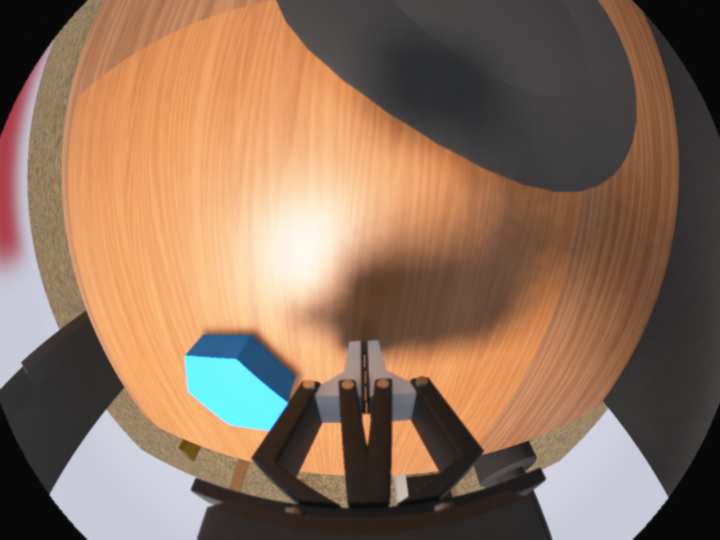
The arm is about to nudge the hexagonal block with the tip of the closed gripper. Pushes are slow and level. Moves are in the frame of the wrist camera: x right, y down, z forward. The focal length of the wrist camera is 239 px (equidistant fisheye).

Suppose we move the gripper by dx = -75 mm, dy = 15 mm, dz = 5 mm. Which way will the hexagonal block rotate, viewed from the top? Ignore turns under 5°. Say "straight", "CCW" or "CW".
CCW

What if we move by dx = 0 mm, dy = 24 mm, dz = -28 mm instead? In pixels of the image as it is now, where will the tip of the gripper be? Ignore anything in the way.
[365, 424]

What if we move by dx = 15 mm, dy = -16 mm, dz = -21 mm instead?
[401, 338]

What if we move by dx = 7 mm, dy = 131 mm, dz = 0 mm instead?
[372, 503]

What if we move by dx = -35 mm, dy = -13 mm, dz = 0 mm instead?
[295, 329]

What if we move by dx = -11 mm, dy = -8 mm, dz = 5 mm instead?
[344, 338]
